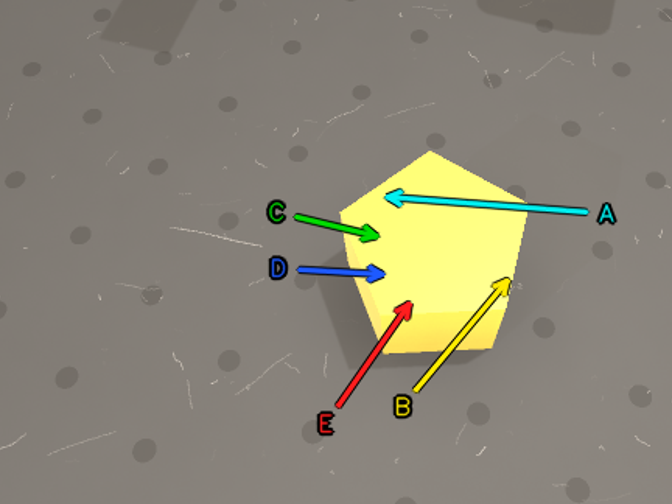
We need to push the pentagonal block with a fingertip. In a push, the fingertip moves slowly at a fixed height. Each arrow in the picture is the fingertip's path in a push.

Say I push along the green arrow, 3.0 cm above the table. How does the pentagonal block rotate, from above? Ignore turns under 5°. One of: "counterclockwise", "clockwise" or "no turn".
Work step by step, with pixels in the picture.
The push goes from (296, 217) to (375, 236).
In the picture, it goes mostly right.
The center of mass is at (434, 260). Projected to the push's height, it's at (435, 248).
The push's line passes through the center of mass.
Pushing right, through the center of mass, slides it with almost no turn.
Answer: no turn
